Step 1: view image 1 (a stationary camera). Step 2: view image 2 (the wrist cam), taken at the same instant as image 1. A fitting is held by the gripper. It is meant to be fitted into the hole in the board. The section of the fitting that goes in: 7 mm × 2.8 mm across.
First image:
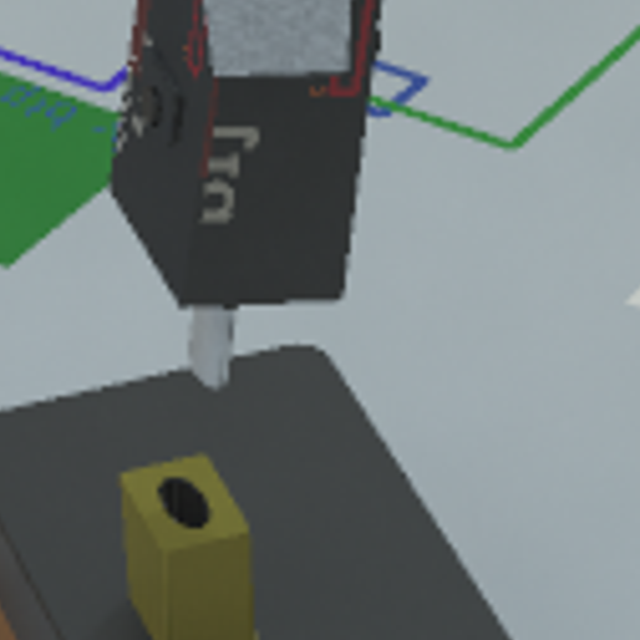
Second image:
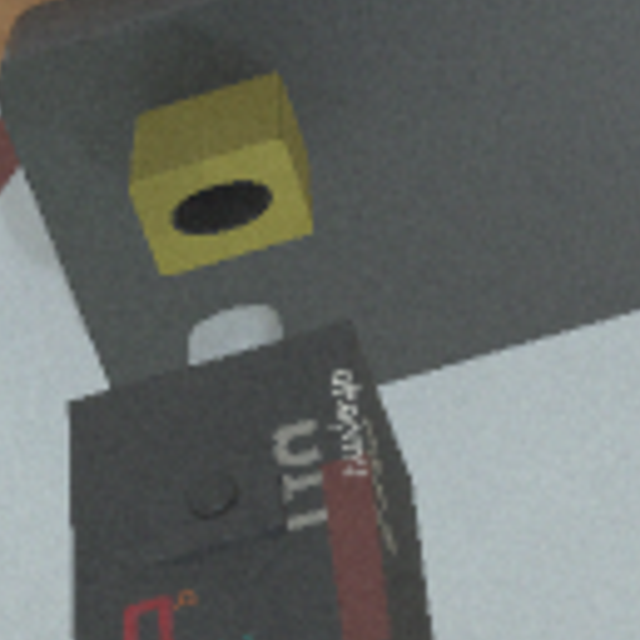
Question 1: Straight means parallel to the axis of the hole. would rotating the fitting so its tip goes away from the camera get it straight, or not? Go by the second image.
yes
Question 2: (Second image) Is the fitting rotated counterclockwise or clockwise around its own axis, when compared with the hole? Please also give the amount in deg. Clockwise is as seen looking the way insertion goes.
0°
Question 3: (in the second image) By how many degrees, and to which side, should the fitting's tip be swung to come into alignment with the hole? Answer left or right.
3 degrees, right
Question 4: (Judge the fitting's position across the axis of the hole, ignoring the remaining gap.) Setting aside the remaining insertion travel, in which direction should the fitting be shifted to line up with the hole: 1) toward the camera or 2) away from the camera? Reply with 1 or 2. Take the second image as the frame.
1
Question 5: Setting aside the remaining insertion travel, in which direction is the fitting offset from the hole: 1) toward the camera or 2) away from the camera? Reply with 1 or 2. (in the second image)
2
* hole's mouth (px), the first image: (184, 502)
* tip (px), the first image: (206, 370)
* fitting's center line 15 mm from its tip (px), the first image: (228, 215)
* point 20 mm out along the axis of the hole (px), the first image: (171, 309)
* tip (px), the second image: (233, 323)
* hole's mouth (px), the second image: (221, 208)
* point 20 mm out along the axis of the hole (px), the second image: (219, 337)
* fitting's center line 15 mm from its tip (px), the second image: (245, 470)
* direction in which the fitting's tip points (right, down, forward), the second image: [-0.05, -0.50, 0.87]
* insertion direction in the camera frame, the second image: [0.00, -0.34, 0.94]
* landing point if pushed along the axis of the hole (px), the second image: (234, 240)
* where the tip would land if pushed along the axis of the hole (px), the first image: (214, 494)
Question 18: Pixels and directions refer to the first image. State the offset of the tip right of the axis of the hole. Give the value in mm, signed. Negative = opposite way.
2.7
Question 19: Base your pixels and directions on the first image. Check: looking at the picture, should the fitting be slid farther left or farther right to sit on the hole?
Farther left
